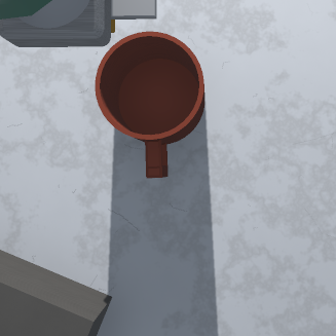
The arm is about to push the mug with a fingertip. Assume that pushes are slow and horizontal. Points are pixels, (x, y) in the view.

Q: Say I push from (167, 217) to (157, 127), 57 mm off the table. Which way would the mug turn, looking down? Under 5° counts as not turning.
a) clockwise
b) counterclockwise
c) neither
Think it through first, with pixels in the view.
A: In the view, it goes mostly up.
The center of mass is at (156, 101).
The push's line passes through the center of mass.
Pushing up, through the center of mass, slides it with almost no turn.
Answer: c
